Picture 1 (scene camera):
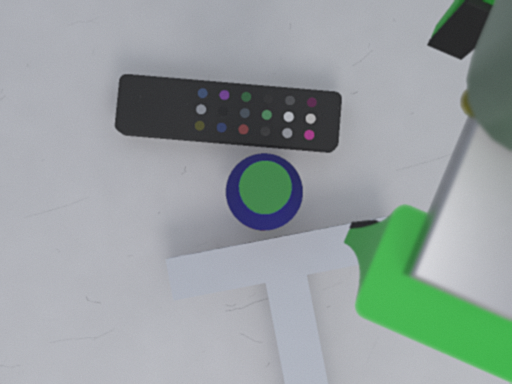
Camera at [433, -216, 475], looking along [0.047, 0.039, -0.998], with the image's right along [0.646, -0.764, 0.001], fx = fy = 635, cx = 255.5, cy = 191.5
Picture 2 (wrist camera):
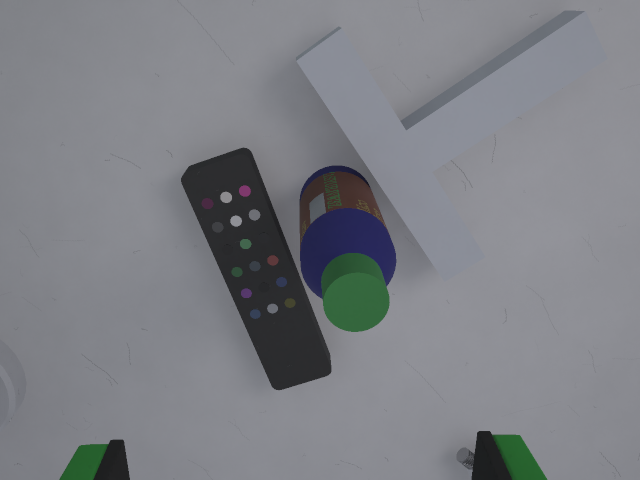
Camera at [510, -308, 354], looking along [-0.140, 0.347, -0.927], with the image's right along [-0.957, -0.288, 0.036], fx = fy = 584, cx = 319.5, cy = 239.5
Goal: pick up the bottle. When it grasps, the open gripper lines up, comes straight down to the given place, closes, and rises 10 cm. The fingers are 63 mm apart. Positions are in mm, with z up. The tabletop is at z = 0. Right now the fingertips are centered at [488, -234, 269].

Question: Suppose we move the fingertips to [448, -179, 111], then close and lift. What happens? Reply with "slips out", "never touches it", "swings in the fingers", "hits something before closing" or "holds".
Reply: never touches it

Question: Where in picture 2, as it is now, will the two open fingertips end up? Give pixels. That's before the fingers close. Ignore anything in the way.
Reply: [281, 326] and [413, 324]

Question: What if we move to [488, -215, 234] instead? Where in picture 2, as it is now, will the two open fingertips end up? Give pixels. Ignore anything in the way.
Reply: [153, 418] and [404, 413]

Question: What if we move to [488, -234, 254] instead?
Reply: [148, 410] and [452, 404]
